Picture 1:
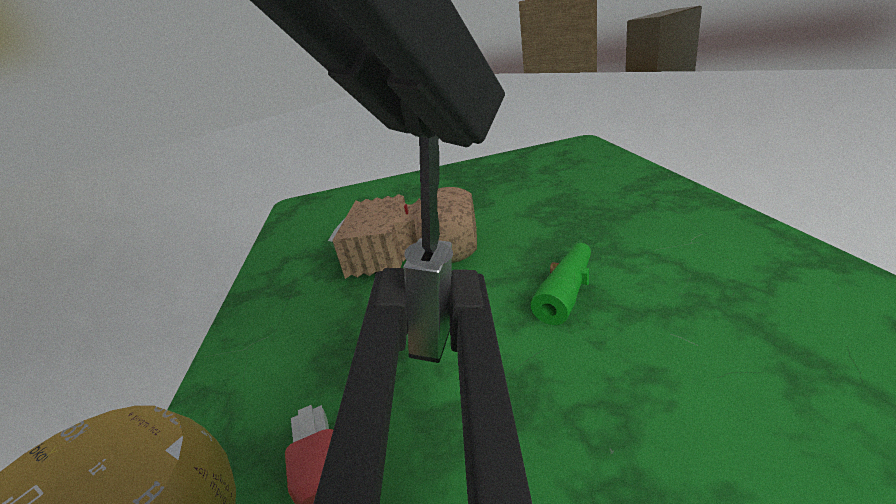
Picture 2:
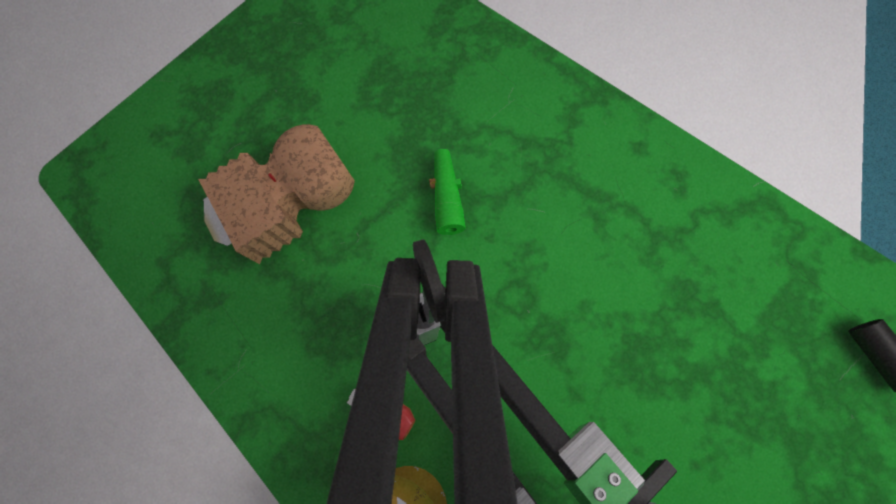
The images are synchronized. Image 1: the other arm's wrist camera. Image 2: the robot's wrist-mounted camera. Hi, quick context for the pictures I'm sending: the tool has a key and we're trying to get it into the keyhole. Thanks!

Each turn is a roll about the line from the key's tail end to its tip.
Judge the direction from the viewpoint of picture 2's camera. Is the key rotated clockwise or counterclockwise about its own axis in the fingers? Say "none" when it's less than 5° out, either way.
Counterclockwise
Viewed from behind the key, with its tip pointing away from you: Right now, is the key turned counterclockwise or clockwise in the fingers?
Counterclockwise
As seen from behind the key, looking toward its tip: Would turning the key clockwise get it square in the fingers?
Yes
